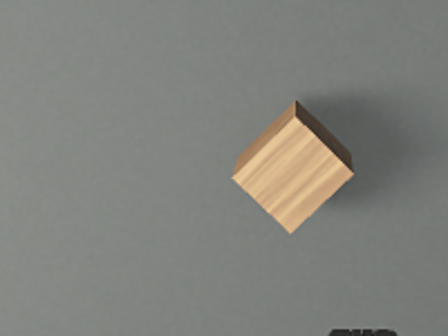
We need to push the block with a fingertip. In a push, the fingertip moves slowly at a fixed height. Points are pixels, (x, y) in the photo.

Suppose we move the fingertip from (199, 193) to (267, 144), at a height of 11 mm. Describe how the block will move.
It slides, and turns clockwise by about 45° (seen from above).
